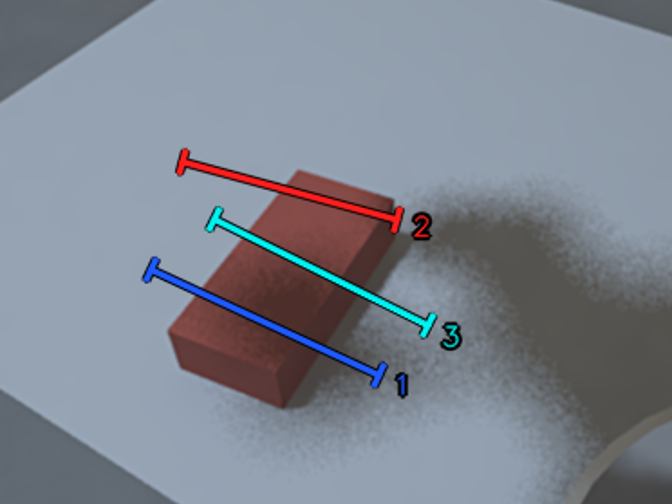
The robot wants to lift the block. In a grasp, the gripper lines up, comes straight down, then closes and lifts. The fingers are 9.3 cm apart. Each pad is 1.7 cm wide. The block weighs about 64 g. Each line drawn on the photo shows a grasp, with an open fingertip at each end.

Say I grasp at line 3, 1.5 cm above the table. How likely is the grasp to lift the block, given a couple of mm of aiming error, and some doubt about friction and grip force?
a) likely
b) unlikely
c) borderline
a
